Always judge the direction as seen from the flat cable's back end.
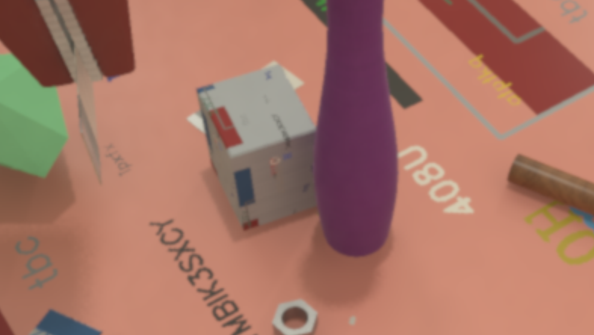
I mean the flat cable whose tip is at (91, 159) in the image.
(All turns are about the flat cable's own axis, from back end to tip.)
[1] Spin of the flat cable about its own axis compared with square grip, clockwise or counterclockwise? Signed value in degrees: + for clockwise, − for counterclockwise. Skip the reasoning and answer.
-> -4.1
